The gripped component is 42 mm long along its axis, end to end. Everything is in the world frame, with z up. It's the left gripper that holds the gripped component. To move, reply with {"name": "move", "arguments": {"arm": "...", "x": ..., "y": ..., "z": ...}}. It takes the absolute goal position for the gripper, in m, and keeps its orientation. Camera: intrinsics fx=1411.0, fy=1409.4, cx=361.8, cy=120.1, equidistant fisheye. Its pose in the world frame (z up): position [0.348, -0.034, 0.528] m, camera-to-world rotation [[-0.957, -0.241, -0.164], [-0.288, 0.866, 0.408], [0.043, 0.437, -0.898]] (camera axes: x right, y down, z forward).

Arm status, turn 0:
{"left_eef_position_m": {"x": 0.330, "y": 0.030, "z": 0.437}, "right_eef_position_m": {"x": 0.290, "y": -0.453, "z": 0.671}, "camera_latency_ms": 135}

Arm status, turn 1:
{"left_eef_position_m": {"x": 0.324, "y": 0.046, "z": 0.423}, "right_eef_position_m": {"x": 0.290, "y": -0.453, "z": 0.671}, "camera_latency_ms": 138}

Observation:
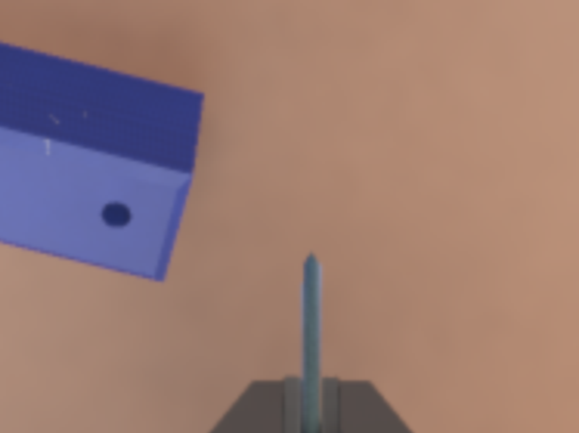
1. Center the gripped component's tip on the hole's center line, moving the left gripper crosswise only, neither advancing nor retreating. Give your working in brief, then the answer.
Now at {"x": 0.324, "y": 0.046, "z": 0.423}
Move by {"x": 0.022, "y": 0.016, "z": 0.000}
x: 0.324 + 0.022 = 0.346
y: 0.046 + 0.016 = 0.062
z: 0.423 + 0.000 = 0.423
Final answer: {"name": "move", "arguments": {"arm": "left", "x": 0.346, "y": 0.062, "z": 0.423}}
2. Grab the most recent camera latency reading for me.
138 ms
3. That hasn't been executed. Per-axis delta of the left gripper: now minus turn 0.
{"x": -0.006, "y": 0.016, "z": -0.014}
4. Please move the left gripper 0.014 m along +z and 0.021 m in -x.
{"name": "move", "arguments": {"arm": "left", "x": 0.303, "y": 0.046, "z": 0.437}}
